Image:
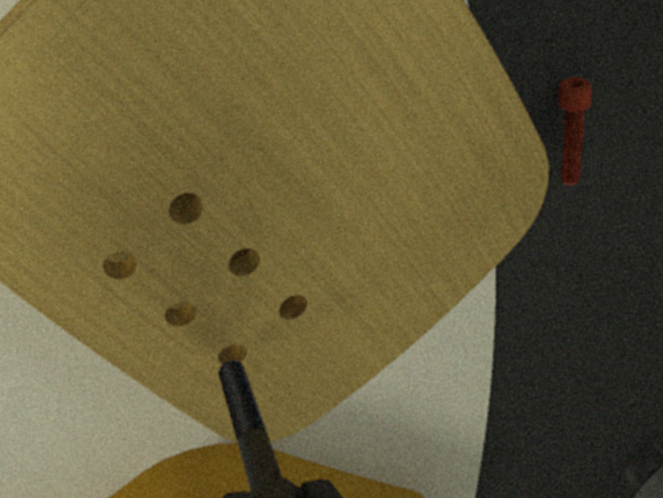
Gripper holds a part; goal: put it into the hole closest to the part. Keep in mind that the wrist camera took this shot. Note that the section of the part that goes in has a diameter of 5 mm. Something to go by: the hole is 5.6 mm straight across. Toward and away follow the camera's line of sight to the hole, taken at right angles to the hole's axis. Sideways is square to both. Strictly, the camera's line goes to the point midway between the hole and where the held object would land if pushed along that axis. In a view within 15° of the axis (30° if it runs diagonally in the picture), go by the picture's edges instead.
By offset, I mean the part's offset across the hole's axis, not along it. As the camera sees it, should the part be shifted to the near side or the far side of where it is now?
the far side
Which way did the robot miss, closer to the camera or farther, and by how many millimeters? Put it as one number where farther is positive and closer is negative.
-1 mm
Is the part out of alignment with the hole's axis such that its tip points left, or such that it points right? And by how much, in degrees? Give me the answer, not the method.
0°
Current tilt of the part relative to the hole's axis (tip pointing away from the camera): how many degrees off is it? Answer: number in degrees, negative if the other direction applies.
7
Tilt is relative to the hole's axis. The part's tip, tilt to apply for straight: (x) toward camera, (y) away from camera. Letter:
x
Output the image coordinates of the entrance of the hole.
(232, 355)
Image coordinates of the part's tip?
(230, 370)
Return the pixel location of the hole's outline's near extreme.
(229, 345)
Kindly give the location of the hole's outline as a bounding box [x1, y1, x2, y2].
[217, 343, 247, 365]
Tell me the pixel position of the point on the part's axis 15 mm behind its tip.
(248, 424)
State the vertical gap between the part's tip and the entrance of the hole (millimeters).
5
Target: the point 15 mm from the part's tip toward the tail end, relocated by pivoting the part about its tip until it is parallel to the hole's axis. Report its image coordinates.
(250, 430)
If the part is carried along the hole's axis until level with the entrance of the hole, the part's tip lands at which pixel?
(225, 353)
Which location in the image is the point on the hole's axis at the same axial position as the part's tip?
(238, 371)
